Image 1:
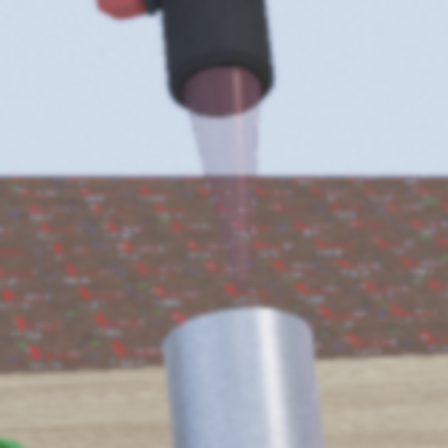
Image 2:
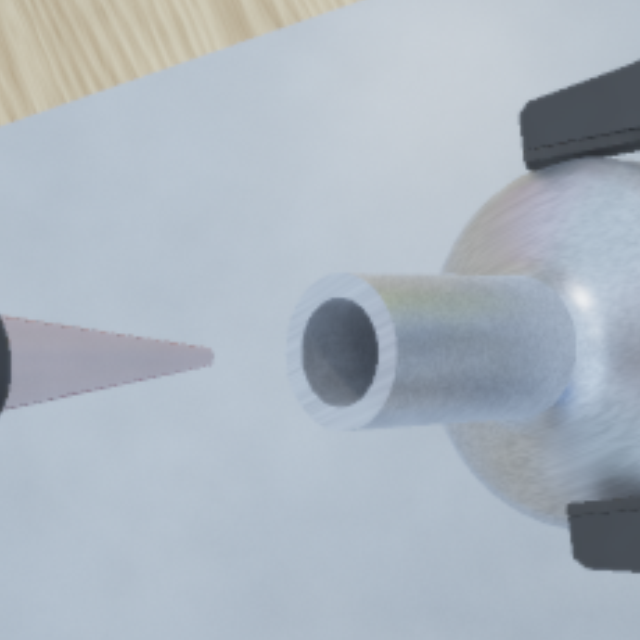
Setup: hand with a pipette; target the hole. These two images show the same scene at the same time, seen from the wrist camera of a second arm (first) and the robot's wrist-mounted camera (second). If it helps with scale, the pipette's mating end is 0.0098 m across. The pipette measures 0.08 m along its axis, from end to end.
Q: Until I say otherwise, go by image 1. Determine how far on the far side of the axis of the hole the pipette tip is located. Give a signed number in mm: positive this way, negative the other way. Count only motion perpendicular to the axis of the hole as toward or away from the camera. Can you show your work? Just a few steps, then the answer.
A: Image 1: tip at (242, 285), hole at (237, 342)
Image 2: tip at (208, 356), hole at (338, 352)
Let g be the gap along the axis, d the offset away from image 1's camera, and s the offset to the right in image 1
s ≈ 1.3 mm
In image 1 it looks 6.7 mm out along the axis: 0.91 g - 0.42 d = 6.7
In image 2 it looks 13.7 mm out along the axis: 0.72 g + 0.68 d + 0.11 s = 13.7
Solving: g = 11.1 mm, d = 8.2 mm
Answer: 8.2

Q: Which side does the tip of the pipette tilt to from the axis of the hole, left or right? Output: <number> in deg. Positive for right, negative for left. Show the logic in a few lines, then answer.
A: Tip at (242, 285)
30 mm back along its center line: (220, 74)
If it were straight, that would be at (220, 74)
The difference has a component of 0.0 px left
At about 7.85 px/mm, that's 0.0 / 7.85 = 0.0 mm
Its rear end leans asin(0.0 / 30) = 0° that way
Answer: 0
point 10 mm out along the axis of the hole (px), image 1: (229, 263)
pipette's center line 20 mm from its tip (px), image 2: (48, 361)
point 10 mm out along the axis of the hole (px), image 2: (266, 354)
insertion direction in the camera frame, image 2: [0.83, -0.04, 0.56]
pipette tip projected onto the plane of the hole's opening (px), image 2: (287, 354)
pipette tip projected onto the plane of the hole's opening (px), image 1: (251, 369)
